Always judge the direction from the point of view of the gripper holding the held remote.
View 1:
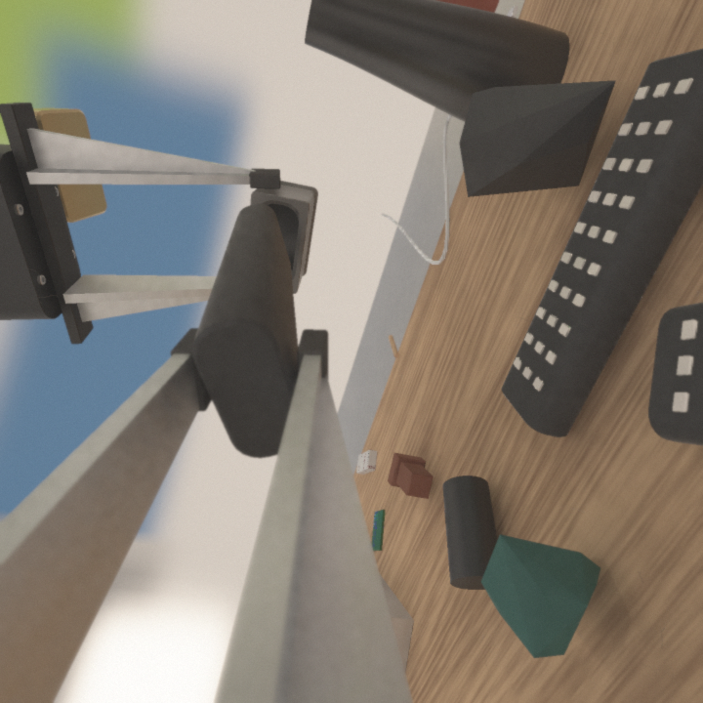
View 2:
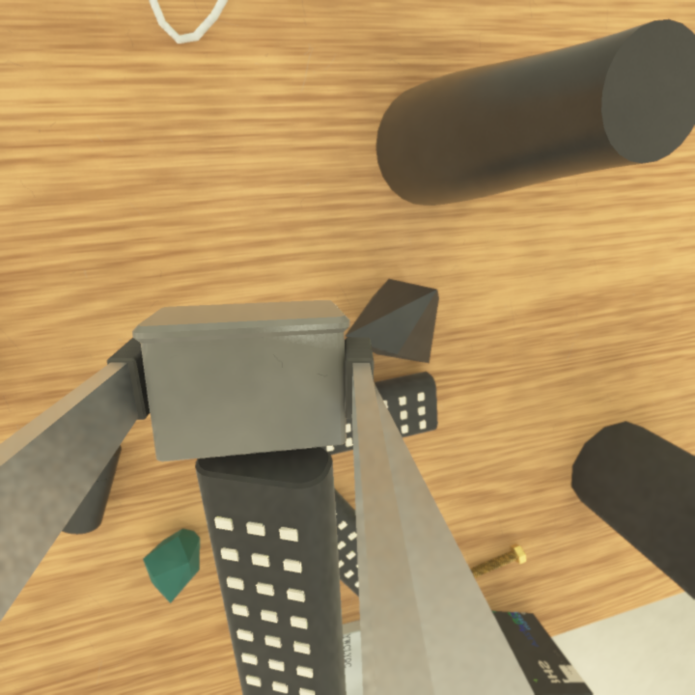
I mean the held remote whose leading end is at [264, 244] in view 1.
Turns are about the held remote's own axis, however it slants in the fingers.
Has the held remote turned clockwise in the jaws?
No
